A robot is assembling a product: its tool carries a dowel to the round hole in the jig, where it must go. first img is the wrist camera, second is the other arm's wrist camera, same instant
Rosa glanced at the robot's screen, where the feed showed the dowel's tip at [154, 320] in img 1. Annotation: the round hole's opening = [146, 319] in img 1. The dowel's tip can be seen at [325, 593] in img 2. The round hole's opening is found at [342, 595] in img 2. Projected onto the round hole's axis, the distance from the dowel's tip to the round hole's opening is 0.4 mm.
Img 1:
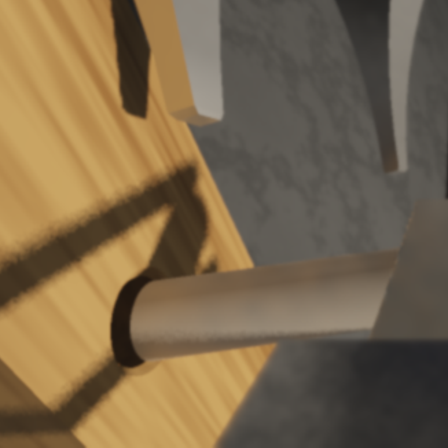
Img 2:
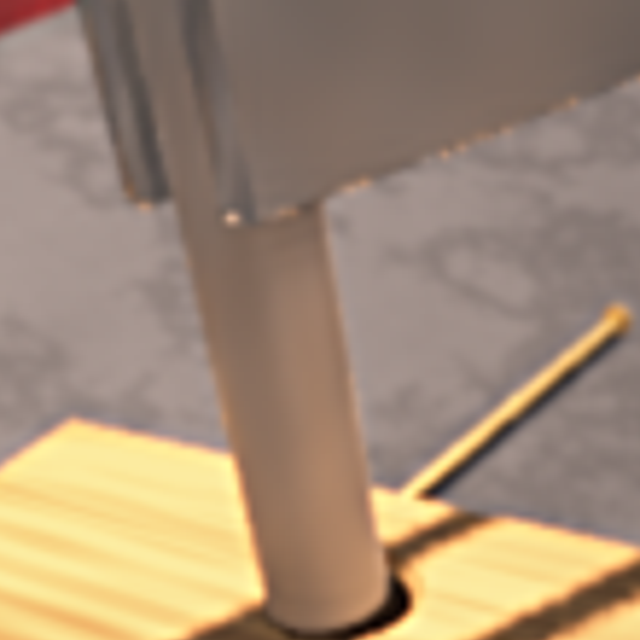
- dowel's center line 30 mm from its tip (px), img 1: [353, 292]
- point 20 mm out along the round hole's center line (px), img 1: [280, 303]
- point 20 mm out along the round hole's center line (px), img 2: [313, 403]
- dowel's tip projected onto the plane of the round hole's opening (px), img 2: [326, 596]
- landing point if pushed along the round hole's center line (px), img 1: [152, 320]
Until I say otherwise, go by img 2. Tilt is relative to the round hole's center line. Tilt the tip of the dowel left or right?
Left
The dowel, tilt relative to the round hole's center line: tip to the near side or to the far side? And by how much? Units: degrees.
far side, 1 degree
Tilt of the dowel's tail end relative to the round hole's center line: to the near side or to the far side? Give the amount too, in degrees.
near side, 1 degree
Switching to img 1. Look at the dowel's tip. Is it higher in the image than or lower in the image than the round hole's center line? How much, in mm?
lower, 0.2 mm
